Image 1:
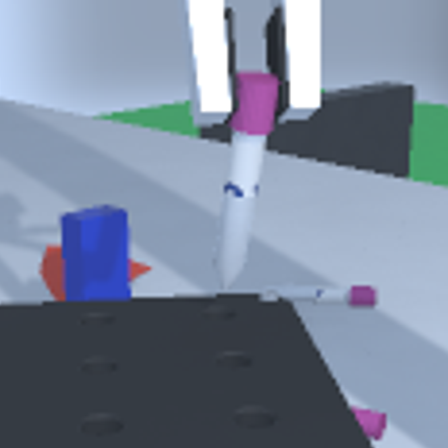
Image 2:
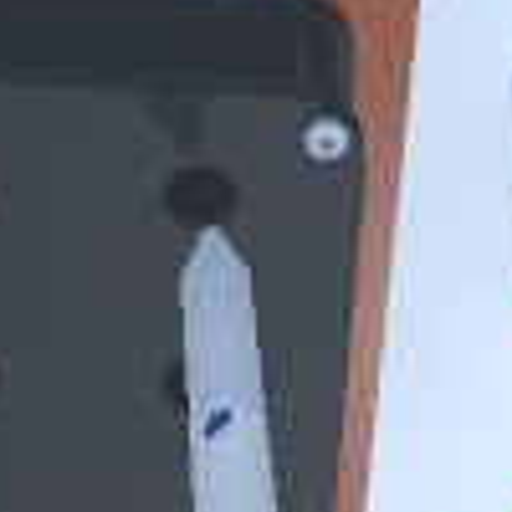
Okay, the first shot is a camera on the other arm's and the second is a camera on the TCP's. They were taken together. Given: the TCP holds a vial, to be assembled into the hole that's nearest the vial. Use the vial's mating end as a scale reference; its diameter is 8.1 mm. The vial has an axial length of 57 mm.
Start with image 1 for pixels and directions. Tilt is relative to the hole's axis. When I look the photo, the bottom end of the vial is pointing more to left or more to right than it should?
left

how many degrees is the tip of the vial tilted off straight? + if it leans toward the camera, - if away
-8°

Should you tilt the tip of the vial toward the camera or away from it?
toward
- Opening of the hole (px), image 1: (217, 313)
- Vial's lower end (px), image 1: (224, 289)
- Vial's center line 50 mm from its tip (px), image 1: (254, 105)
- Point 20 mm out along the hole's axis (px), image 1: (217, 241)
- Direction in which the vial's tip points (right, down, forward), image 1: [-0.09, 0.84, 0.54]
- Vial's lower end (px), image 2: (211, 232)
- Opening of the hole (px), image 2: (200, 198)
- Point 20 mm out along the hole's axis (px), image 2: (190, 305)
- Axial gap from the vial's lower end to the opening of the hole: 7 mm
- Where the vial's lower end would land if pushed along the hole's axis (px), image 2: (214, 198)
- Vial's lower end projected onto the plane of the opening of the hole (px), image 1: (224, 313)
